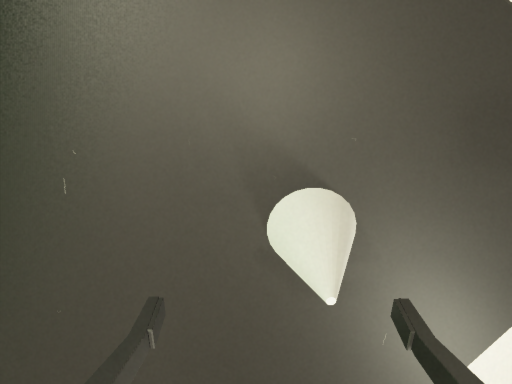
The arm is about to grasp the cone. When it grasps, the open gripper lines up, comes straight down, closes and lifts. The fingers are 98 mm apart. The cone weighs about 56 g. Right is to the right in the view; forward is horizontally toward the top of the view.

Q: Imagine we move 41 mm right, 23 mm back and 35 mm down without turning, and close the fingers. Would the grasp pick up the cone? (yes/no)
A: no

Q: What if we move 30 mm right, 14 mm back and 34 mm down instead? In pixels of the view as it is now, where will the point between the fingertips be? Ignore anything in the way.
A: (331, 283)

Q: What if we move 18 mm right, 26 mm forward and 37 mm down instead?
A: (311, 213)
